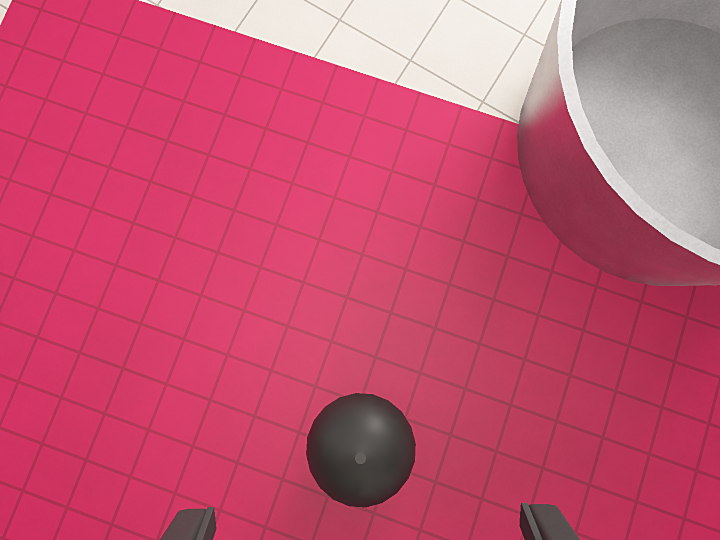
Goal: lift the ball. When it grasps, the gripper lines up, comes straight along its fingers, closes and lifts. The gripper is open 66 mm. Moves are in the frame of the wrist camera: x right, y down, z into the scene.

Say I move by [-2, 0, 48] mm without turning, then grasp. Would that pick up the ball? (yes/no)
yes
